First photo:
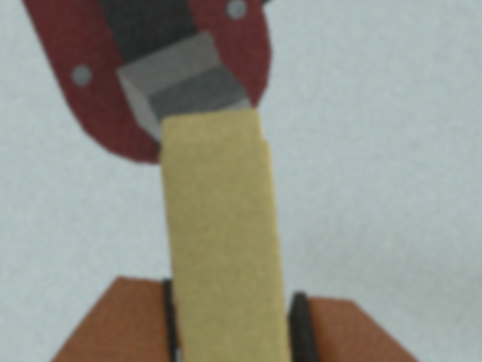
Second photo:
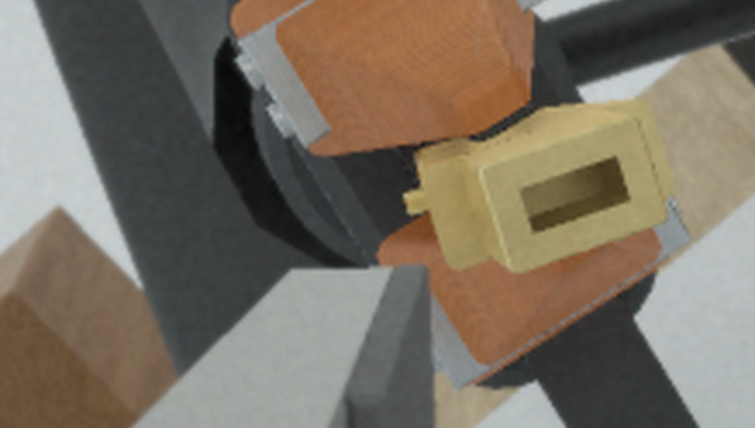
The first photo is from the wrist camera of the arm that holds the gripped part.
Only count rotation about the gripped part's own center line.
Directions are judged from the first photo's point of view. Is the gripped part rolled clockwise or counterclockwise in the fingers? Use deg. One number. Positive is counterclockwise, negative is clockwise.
+13

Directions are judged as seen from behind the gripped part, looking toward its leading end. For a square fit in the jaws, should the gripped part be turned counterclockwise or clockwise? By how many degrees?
Clockwise, 13°

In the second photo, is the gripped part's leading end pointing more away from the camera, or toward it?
Toward
